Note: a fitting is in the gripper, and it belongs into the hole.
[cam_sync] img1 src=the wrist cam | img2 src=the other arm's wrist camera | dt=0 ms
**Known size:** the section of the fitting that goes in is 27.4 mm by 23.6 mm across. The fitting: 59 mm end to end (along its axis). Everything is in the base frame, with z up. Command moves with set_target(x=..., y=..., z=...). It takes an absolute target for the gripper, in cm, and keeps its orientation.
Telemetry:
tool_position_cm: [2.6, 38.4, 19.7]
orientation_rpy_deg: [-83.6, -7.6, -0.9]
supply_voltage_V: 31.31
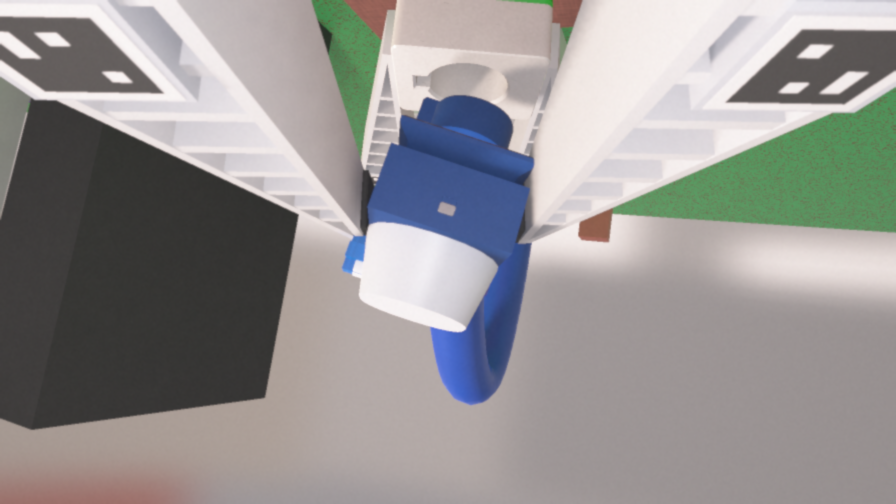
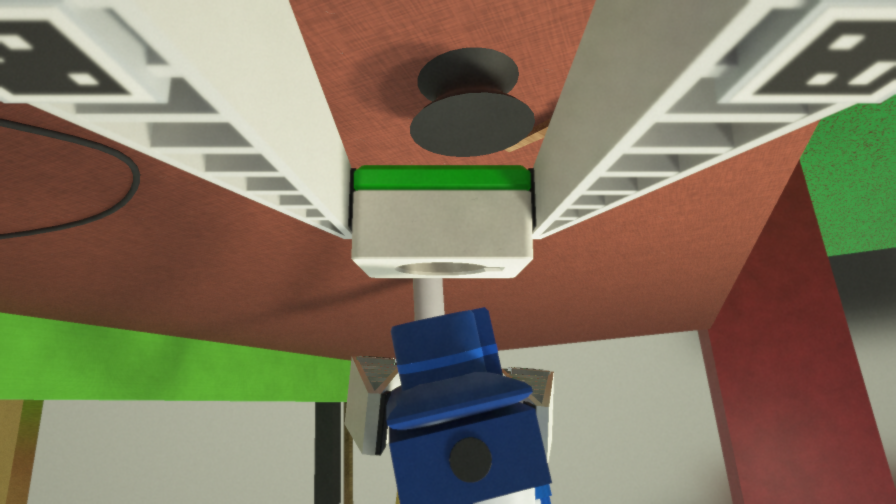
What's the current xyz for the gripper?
[2.6, 38.4, 19.7]
